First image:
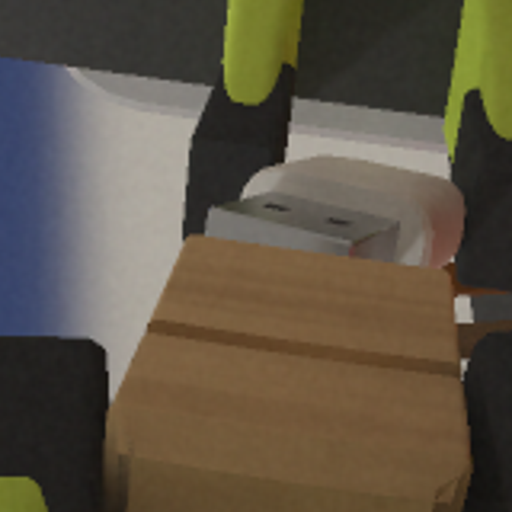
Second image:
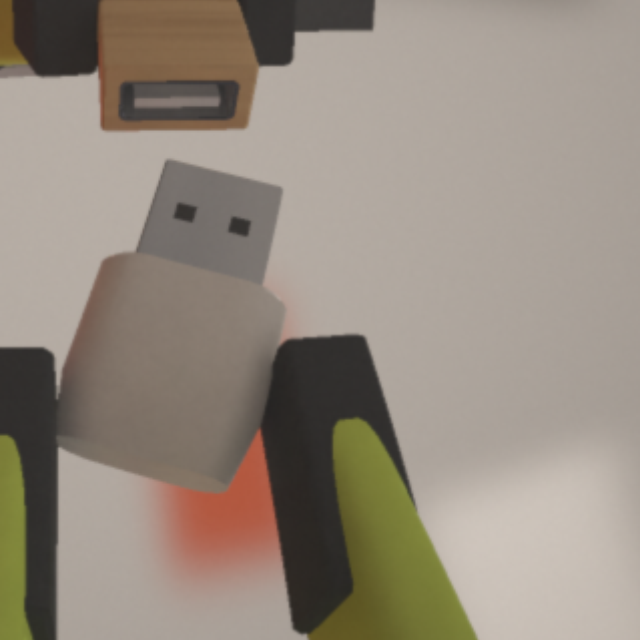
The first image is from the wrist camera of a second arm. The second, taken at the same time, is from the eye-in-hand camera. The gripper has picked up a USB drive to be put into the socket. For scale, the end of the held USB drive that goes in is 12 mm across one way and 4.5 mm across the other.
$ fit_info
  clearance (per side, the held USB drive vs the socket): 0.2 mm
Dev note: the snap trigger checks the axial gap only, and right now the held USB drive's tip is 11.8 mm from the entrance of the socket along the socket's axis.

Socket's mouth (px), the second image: (178, 100)
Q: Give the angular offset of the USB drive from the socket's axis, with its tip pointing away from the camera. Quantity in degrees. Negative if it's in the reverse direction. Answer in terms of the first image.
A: -9.1
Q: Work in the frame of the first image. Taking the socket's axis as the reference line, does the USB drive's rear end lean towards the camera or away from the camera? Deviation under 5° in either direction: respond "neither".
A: Away
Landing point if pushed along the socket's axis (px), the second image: (207, 106)
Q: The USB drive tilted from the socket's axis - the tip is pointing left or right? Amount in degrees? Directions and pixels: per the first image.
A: Left, 19.7°
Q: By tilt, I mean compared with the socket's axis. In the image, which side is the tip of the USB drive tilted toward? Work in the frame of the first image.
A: Left
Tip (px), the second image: (222, 184)
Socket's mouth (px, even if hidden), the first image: (309, 317)
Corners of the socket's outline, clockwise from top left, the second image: (123, 84), (235, 83), (230, 116), (122, 117)
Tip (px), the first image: (274, 253)
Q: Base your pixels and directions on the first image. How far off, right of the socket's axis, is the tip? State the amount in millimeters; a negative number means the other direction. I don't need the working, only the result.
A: -3.2
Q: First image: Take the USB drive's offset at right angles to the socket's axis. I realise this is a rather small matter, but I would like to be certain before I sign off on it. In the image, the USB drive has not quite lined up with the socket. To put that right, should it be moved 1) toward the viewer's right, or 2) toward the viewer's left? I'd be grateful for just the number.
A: 1
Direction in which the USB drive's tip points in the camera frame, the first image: [-0.47, -0.02, -0.88]
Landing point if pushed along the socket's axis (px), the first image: (257, 322)
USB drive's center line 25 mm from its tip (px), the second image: (154, 419)
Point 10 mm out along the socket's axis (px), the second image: (189, 165)
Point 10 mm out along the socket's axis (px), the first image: (317, 258)
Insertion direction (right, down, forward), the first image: [-0.17, 0.20, -0.97]
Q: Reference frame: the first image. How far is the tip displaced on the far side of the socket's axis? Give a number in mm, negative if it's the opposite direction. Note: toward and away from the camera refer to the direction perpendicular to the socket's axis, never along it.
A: 1.0
